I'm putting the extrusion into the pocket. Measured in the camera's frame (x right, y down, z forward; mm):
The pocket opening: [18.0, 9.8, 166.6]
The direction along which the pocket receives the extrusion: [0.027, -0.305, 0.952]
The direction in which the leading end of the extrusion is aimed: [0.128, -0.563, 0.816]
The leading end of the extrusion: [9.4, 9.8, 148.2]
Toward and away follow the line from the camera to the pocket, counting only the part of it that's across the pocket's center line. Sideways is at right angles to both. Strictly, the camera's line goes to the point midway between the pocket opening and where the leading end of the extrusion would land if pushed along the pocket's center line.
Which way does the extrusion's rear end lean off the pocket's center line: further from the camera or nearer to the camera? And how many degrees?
16 degrees further

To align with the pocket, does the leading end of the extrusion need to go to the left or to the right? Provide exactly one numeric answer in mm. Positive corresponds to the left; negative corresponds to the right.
-7.1

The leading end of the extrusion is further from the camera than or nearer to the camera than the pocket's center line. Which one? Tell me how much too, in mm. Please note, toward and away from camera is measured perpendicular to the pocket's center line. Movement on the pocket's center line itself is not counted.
6.9 mm nearer

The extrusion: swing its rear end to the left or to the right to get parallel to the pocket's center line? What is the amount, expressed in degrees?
9 degrees right
